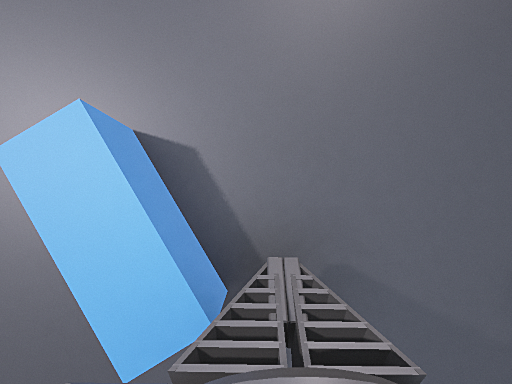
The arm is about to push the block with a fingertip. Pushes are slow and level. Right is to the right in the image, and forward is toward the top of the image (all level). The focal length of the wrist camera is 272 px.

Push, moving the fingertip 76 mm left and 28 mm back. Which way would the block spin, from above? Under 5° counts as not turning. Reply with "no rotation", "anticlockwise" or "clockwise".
clockwise
